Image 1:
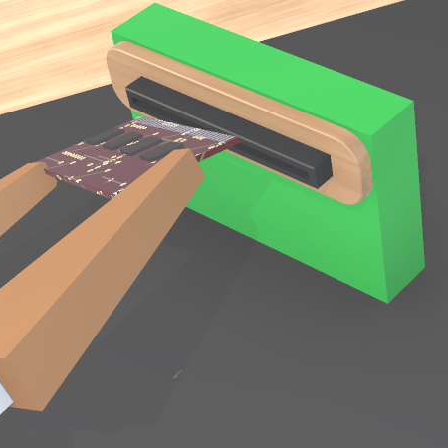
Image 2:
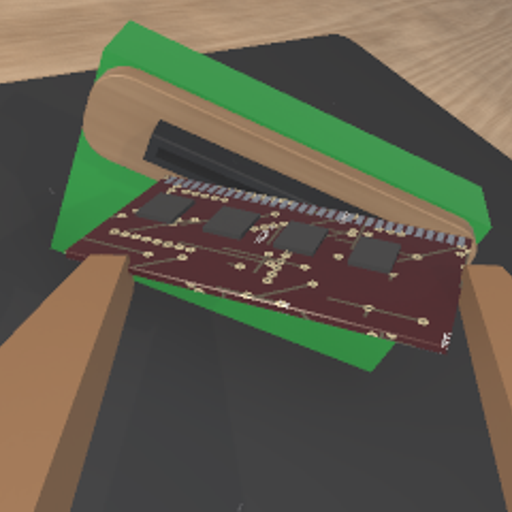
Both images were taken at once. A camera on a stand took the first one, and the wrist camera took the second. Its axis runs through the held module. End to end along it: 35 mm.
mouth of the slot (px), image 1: (216, 136)
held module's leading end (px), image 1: (187, 128)
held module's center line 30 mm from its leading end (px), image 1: (87, 173)
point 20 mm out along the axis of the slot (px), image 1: (166, 174)
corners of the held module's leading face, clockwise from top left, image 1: (142, 116), (236, 136), (238, 142), (144, 121)
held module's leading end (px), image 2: (310, 208)
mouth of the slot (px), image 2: (298, 213)
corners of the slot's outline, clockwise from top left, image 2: (159, 147), (428, 264), (422, 272), (156, 157)
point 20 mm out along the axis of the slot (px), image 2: (288, 269)
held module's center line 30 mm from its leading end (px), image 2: (253, 282)
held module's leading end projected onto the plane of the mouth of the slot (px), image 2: (313, 183)
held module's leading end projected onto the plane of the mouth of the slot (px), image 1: (210, 110)
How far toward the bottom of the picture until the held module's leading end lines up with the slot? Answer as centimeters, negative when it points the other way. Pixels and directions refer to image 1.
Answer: +0.65
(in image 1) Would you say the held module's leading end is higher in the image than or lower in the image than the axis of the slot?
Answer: higher
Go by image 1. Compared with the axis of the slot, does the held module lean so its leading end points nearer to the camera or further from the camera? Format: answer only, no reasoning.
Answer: nearer
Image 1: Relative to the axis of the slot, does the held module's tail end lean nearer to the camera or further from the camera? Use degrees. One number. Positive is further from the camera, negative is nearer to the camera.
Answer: +11.1
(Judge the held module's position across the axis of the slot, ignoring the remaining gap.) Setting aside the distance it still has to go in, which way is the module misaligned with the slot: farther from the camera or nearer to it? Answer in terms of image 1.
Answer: Nearer
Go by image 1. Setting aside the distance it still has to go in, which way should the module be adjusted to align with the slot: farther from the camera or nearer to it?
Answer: Farther
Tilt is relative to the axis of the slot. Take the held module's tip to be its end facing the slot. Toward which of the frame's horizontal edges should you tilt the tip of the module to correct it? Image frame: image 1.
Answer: Toward the top edge
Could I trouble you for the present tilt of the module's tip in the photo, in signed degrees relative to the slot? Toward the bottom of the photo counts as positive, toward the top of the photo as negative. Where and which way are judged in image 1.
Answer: +11.7°
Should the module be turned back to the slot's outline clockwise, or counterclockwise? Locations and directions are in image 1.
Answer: clockwise
